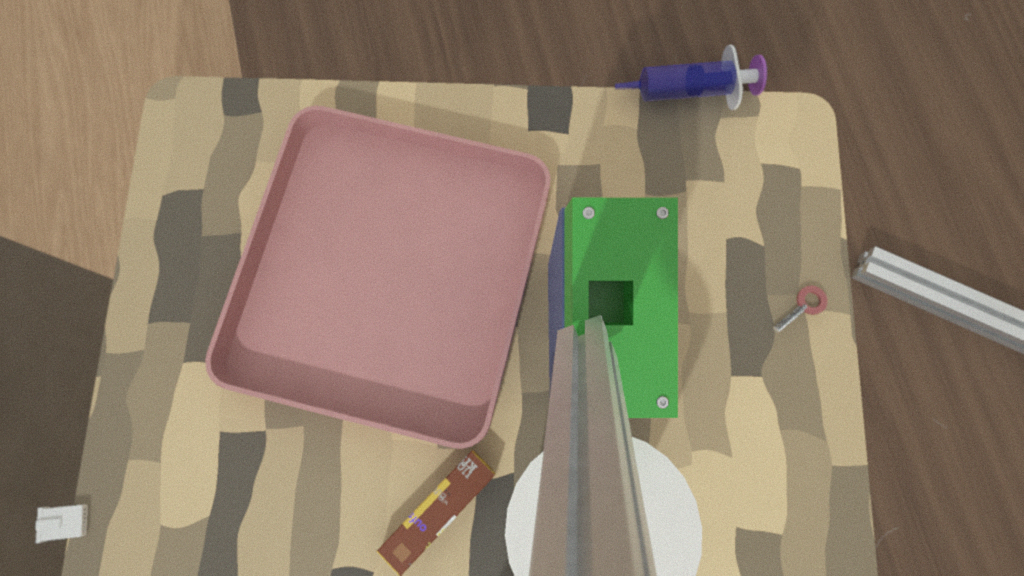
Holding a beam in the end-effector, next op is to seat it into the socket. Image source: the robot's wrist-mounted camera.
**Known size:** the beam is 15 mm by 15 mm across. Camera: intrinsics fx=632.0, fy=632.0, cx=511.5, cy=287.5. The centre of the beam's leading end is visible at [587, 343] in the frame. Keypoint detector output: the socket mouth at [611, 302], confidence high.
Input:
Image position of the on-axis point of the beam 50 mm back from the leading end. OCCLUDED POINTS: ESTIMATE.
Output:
[589, 402]
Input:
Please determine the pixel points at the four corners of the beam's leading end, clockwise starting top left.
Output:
[557, 330], [600, 314], [617, 356], [574, 371]
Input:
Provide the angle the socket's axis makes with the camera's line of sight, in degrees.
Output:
9 deg
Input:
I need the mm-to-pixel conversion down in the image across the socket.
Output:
2.9
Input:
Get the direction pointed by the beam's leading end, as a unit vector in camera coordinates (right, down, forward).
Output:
[0.10, -0.21, 0.97]
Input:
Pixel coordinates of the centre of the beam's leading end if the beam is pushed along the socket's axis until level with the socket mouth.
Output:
[584, 340]
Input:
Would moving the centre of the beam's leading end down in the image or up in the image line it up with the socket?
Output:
Up
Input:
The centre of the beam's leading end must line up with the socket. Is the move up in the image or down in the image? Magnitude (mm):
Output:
Up, 13 mm
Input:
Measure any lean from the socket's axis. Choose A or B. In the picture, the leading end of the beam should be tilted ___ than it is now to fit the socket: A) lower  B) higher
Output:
A
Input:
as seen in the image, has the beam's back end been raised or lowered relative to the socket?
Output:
it's been lowered.
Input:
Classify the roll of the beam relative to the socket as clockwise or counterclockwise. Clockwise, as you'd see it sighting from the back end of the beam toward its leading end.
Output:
Counterclockwise
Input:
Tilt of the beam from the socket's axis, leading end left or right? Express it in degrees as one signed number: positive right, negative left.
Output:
6
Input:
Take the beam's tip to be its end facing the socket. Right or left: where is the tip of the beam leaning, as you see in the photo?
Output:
right
